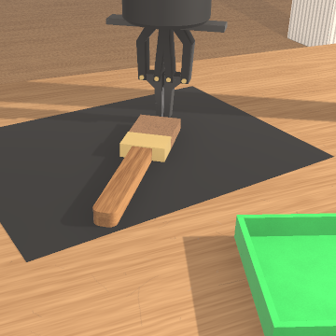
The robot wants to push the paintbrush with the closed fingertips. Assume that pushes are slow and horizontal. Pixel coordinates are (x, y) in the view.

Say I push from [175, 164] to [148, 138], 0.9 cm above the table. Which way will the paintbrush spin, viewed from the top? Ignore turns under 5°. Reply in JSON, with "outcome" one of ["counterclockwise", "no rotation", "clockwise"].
{"outcome": "counterclockwise"}
